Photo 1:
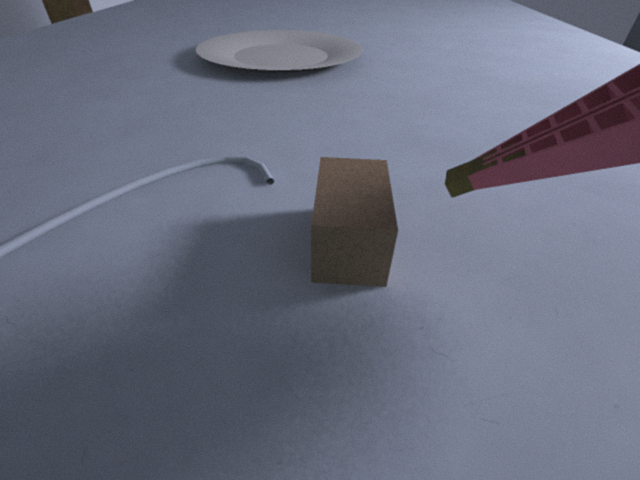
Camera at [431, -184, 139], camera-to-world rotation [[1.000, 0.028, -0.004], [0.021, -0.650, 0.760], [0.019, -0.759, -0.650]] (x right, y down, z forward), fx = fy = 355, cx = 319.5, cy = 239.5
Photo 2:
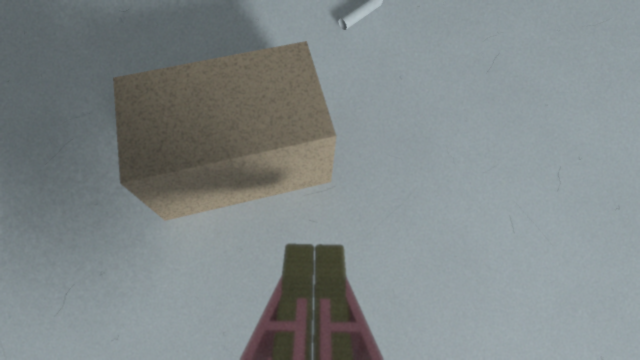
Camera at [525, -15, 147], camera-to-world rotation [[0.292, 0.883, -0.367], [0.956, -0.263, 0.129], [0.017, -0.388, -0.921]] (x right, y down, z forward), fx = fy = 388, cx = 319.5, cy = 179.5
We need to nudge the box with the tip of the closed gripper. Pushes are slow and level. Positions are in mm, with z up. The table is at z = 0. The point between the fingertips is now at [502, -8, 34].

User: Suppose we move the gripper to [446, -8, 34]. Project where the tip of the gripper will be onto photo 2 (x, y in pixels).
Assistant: [268, 99]

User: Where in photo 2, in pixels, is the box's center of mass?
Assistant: [232, 134]

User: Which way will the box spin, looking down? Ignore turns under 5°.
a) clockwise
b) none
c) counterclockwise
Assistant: c

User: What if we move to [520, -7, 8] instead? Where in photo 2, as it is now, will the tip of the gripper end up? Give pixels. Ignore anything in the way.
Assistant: [332, 323]

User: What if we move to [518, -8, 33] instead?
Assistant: [330, 311]

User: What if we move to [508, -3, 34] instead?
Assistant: [337, 271]

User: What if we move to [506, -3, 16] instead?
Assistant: [332, 274]
